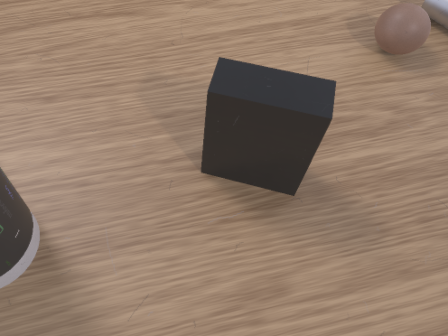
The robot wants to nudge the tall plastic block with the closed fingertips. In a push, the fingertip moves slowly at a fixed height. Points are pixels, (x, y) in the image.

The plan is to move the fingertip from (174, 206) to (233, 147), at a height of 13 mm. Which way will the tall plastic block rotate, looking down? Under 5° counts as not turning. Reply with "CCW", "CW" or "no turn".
CW
